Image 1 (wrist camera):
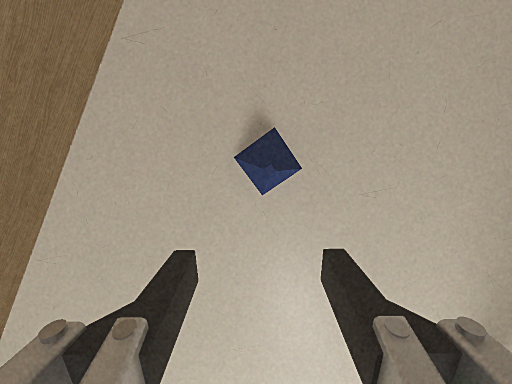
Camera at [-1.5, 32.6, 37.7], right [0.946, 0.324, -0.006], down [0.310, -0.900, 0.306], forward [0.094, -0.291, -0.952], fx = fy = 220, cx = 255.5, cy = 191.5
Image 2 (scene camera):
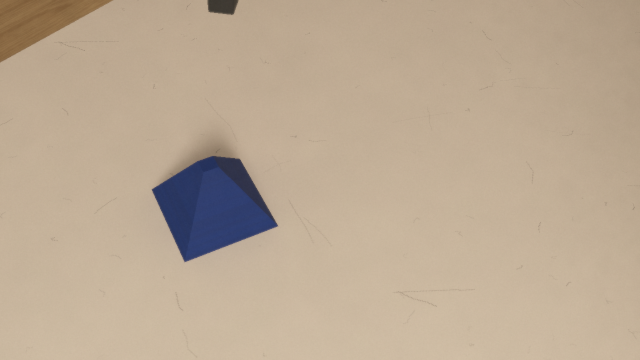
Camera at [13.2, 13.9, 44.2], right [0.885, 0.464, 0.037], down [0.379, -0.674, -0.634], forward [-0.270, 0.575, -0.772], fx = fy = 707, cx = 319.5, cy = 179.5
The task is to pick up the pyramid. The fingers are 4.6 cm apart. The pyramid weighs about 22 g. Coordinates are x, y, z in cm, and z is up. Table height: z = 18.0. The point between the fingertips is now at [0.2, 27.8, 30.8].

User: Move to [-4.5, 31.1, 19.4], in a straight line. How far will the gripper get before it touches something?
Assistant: All the way

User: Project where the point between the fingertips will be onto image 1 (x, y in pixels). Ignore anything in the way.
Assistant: [216, 127]
